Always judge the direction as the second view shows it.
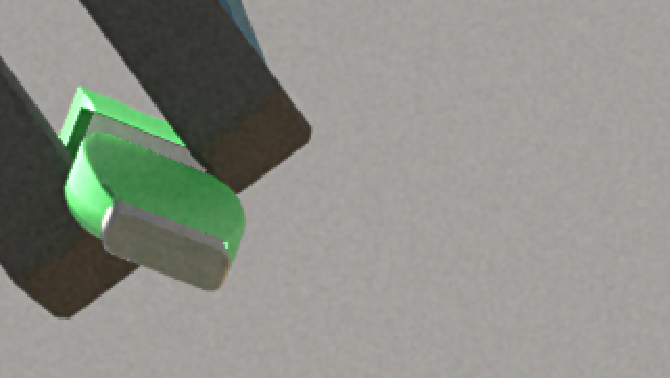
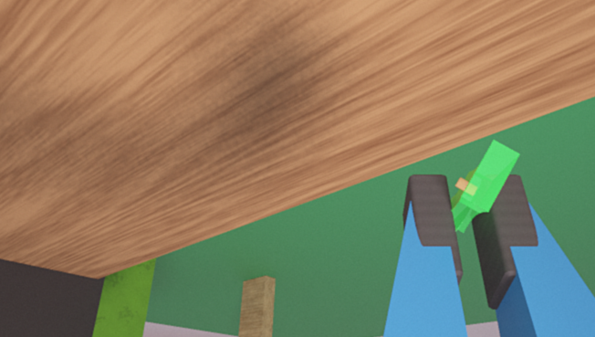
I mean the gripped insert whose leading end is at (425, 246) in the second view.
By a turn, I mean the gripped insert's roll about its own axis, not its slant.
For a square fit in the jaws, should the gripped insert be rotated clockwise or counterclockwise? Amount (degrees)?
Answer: 31.9° counterclockwise
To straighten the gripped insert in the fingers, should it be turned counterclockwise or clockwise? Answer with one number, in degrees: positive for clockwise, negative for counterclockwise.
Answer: -31.9
